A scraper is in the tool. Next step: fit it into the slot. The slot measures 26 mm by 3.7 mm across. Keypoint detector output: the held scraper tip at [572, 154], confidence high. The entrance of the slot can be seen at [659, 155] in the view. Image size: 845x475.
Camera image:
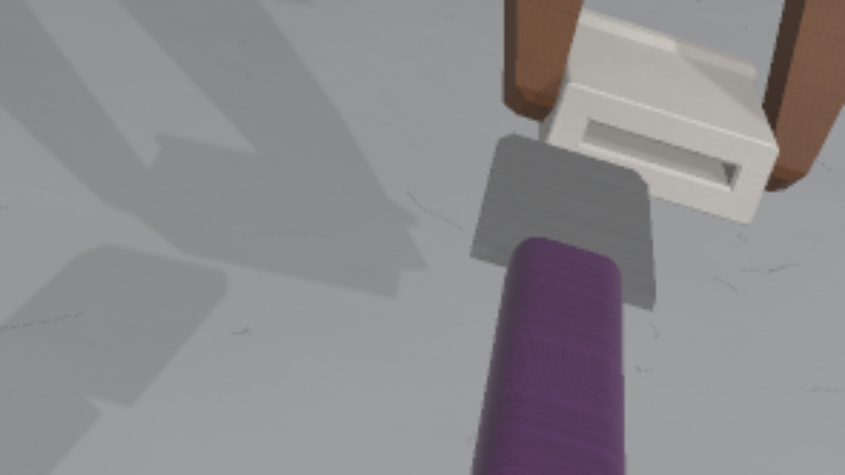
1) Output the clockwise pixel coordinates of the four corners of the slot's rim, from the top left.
[588, 122], [737, 168], [729, 188], [581, 143]
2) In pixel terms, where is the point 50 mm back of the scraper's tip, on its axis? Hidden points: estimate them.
[565, 251]
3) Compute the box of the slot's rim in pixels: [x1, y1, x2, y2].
[581, 122, 737, 188]
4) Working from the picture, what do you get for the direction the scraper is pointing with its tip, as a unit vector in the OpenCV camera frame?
[0.02, -0.23, 0.97]
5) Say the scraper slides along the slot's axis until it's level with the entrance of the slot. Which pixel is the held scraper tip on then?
[570, 133]
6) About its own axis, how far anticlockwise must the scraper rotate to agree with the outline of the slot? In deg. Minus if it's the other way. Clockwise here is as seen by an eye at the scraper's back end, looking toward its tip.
-1
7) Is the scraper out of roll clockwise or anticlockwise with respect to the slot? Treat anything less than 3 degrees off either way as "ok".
ok
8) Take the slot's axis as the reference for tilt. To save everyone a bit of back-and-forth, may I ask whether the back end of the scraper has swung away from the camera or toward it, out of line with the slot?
Toward
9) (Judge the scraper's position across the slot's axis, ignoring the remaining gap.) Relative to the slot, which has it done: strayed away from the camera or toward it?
toward
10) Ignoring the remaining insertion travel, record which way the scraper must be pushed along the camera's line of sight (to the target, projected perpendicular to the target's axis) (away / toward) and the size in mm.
Away, 6 mm
